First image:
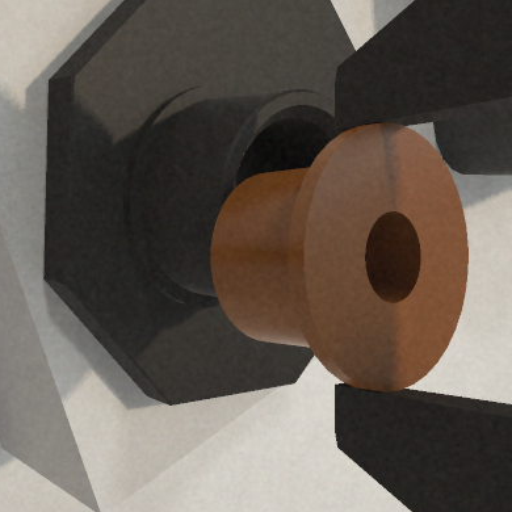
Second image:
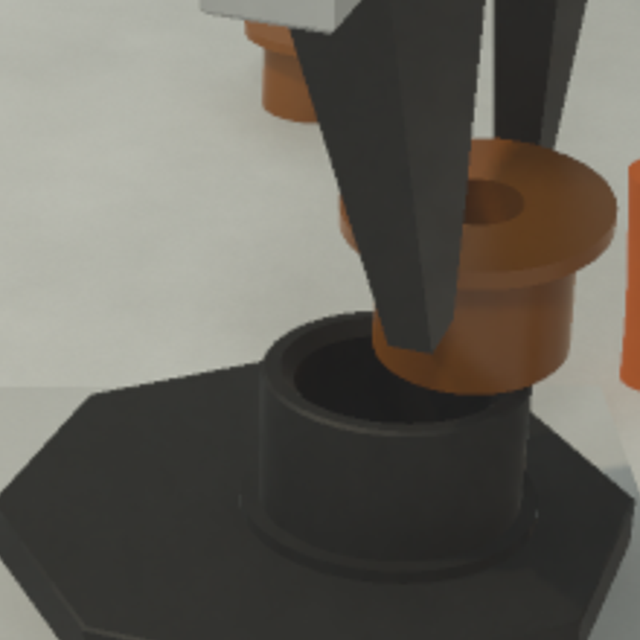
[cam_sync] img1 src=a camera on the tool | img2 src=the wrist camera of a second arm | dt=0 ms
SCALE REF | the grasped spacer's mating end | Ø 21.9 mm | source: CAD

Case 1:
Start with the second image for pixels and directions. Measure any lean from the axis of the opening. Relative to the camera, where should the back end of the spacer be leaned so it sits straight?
Away from the camera
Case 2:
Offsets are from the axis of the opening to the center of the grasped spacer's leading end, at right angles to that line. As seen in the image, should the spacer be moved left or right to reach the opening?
Left
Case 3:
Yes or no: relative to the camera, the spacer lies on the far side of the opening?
Yes
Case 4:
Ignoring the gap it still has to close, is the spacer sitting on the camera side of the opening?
No
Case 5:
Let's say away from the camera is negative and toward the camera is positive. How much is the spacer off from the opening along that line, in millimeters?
-5.4 mm
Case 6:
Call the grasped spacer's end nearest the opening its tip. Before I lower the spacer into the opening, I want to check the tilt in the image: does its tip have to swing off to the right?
No
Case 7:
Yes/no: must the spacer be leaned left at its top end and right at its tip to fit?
no
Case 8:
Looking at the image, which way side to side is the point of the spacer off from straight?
Right
